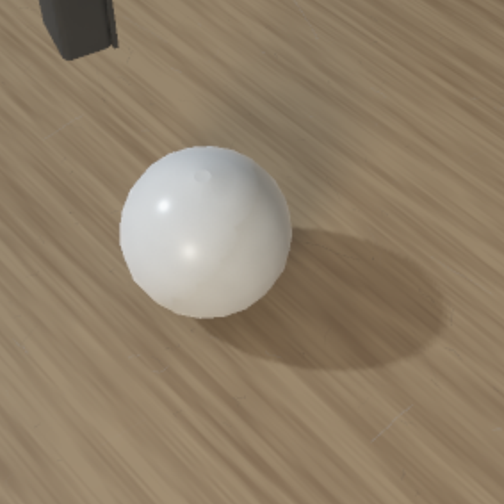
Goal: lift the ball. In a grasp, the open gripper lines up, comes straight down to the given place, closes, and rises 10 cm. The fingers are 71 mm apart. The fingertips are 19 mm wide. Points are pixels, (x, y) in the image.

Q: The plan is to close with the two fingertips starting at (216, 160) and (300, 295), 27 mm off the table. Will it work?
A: Yes
